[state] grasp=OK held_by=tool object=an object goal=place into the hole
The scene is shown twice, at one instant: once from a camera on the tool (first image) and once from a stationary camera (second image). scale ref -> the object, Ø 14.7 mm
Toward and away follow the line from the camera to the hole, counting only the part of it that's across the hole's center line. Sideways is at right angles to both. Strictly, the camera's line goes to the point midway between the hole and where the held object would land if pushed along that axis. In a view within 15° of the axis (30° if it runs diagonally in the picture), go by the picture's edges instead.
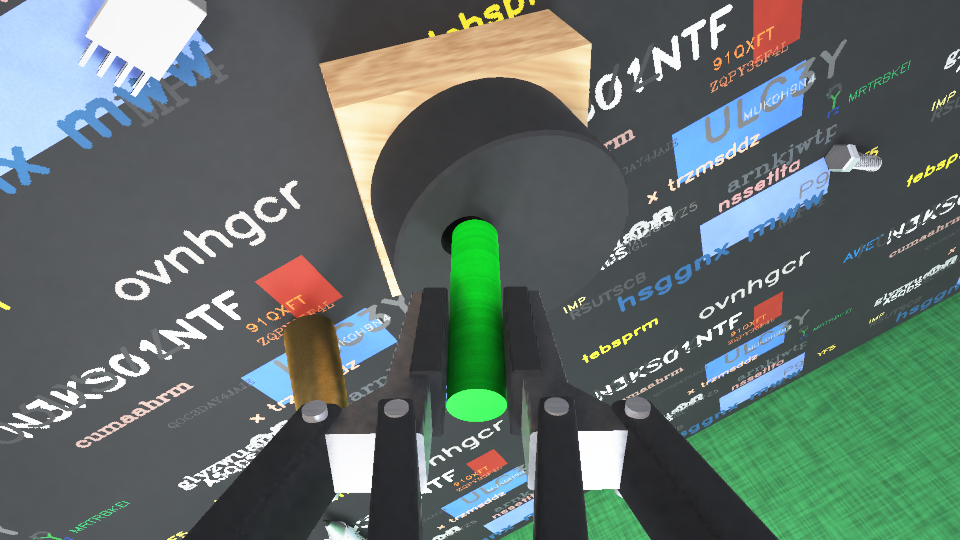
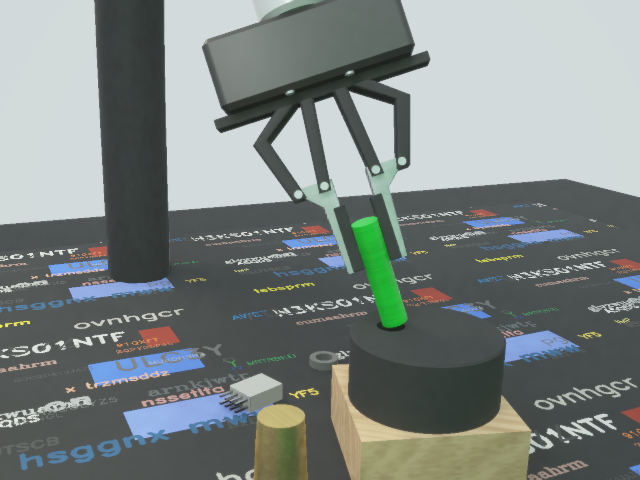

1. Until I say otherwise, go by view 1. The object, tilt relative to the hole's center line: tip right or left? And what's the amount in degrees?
right, 18°

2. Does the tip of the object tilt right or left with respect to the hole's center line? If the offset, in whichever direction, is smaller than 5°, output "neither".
right

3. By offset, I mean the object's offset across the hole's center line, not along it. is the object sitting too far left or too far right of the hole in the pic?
too far right
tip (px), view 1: (474, 237)
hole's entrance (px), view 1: (465, 236)
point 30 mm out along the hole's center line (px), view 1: (498, 300)
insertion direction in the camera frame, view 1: [-0.33, -0.65, 0.68]
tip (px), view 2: (395, 321)
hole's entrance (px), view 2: (390, 325)
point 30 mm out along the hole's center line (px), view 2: (393, 275)
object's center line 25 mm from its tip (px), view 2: (382, 281)
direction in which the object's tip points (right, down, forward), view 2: [0.30, 0.91, 0.28]
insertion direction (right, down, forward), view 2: [-0.02, 0.96, 0.26]
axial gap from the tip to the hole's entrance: 0.25 cm
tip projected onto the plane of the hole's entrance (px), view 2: (394, 325)
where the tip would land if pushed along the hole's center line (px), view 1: (472, 232)

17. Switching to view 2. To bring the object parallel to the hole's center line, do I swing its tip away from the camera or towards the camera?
towards

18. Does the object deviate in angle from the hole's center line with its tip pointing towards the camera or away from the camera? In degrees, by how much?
away, 4°
